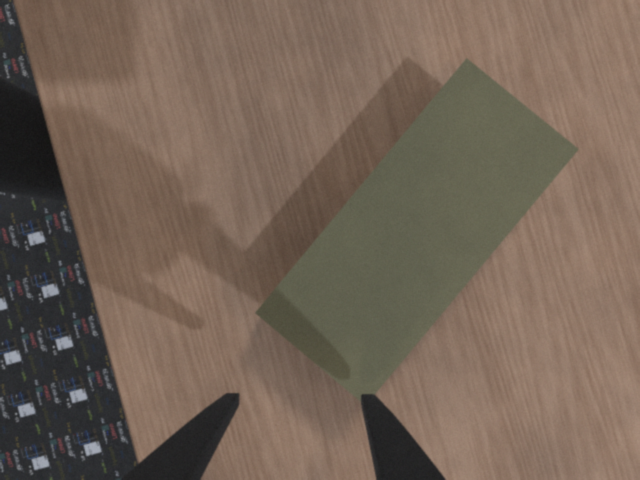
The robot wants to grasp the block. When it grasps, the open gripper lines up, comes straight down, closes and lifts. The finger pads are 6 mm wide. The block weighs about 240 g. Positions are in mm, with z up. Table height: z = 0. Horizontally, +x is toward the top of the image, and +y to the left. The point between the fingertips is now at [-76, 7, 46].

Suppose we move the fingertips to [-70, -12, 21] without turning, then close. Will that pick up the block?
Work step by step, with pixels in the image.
Open fingertips: [296, 363] and [400, 364]
Their height above the table: 21 mm
Way in: clear.
The fingers overlap it by 12 mm from their tips.
They meet a corner or a slope.
That's too steep for friction to hold.
Answer: No.
